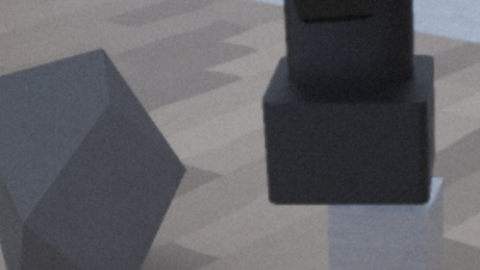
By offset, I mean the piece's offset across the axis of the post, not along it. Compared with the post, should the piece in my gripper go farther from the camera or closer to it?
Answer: It should go farther from the camera.

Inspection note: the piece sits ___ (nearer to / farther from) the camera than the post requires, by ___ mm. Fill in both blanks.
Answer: Nearer to, 7 mm

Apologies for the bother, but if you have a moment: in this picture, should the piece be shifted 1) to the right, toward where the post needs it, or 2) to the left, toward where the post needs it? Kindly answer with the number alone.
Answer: 1

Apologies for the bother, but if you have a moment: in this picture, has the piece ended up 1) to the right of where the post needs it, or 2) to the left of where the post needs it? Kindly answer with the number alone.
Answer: 2

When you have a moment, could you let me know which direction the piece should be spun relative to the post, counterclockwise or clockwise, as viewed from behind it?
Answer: Clockwise
